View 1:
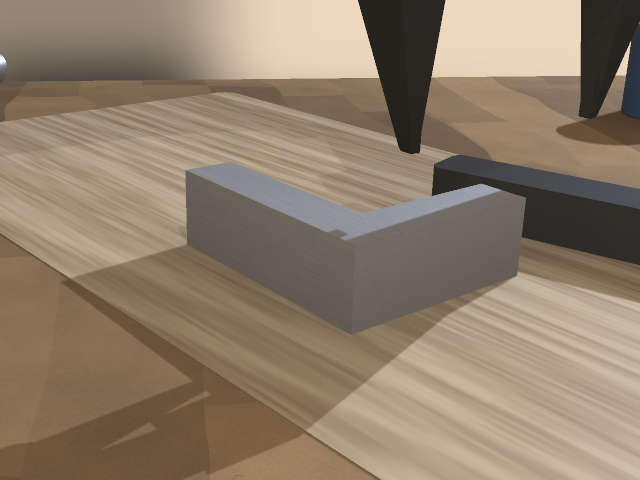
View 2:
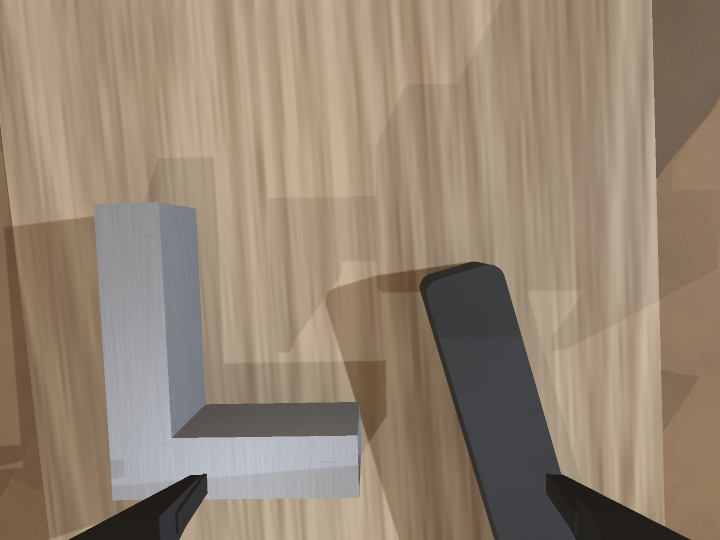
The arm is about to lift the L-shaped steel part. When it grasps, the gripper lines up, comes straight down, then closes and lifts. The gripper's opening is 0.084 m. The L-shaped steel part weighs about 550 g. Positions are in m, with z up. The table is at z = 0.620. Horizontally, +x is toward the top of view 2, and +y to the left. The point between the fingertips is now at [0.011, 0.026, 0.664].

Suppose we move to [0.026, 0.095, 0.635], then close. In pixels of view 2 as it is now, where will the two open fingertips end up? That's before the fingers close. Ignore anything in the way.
[26, 386] and [288, 384]

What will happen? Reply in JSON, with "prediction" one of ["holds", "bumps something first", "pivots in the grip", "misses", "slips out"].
{"prediction": "holds"}
